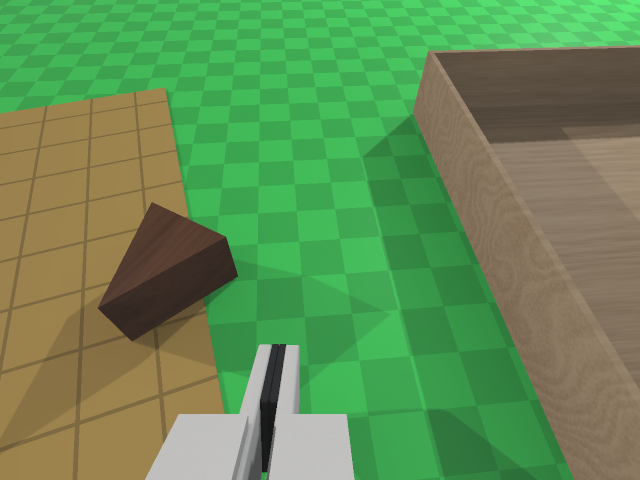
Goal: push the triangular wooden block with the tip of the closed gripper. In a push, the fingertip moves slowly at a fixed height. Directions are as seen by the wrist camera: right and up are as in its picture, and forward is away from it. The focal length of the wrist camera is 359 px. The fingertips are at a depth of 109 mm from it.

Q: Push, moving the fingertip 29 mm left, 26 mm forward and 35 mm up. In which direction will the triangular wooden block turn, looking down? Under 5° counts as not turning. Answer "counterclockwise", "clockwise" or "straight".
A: counterclockwise

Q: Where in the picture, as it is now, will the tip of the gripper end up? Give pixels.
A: (211, 255)

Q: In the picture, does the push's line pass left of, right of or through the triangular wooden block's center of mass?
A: Right of it
